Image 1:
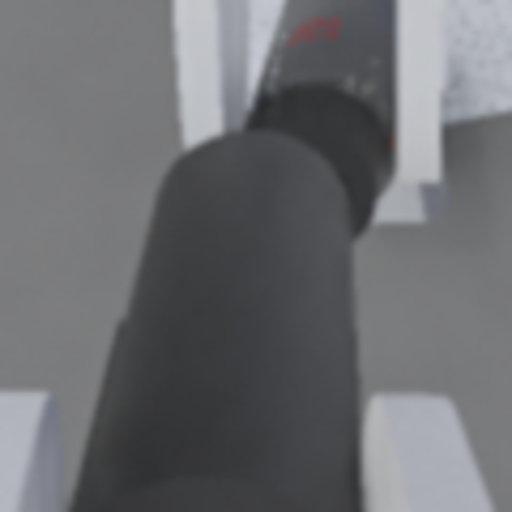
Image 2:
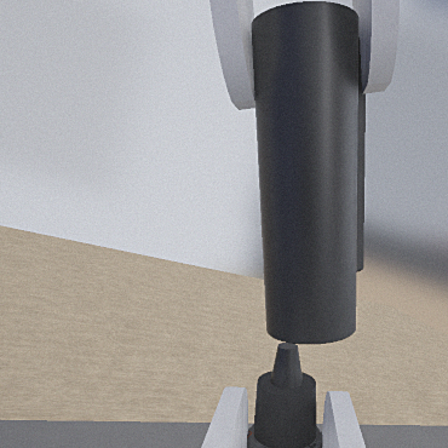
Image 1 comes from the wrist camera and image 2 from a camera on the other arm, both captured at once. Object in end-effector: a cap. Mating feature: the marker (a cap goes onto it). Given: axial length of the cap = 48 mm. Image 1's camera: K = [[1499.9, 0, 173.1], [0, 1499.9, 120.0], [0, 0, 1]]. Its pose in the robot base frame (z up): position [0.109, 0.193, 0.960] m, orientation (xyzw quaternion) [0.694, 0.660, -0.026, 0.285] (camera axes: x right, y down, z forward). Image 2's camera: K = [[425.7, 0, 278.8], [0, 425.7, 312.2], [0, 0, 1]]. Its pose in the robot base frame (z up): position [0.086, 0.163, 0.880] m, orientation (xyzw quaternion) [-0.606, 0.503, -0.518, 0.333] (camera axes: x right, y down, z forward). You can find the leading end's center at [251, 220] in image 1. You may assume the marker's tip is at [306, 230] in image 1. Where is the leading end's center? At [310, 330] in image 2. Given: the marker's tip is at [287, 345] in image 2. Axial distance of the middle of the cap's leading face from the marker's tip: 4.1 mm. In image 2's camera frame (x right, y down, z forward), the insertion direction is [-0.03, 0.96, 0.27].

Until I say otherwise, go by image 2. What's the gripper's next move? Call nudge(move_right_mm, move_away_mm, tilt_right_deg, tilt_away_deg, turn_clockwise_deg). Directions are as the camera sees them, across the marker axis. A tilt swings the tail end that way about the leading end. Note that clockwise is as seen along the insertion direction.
nudge(-4.1, 2.5, 4, 0, 0)
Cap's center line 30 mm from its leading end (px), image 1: [231, 422]
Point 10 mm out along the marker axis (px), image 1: [296, 284]
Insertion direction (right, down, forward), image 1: [0.16, -0.35, 0.92]
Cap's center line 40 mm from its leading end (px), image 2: [305, 81]
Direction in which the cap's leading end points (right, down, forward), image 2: [0.04, 0.96, 0.27]
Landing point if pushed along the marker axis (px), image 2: [309, 351]
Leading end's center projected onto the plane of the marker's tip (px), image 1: [257, 200]
